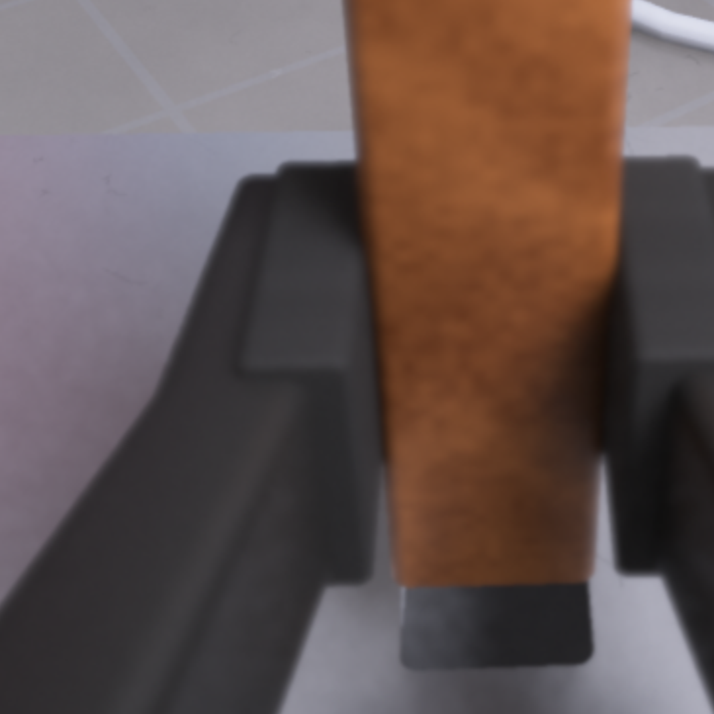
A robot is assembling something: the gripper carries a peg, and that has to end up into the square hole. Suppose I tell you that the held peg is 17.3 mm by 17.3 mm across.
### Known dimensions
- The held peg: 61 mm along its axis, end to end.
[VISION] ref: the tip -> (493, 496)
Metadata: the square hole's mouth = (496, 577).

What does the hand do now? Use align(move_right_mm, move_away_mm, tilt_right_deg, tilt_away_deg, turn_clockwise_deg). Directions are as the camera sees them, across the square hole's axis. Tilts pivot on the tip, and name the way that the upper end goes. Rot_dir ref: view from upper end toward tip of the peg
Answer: align(0.2, -0.1, 0, 0, 0)
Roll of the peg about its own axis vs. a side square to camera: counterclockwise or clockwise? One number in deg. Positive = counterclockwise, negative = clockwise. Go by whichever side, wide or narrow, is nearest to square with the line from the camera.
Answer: 0
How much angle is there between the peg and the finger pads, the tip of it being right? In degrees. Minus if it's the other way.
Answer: 0
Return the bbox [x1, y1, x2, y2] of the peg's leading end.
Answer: [390, 416, 596, 588]
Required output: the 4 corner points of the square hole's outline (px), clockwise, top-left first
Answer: (407, 500), (582, 495), (596, 664), (397, 671)
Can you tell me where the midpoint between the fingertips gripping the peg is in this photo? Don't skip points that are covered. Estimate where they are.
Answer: (490, 270)
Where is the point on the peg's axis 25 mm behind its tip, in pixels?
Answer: (491, 296)
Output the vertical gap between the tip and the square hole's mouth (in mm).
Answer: 12.2
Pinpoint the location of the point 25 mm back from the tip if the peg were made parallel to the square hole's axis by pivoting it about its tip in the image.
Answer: (491, 296)
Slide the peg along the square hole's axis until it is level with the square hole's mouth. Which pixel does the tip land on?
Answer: (494, 577)
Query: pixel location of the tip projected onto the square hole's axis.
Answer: (495, 497)
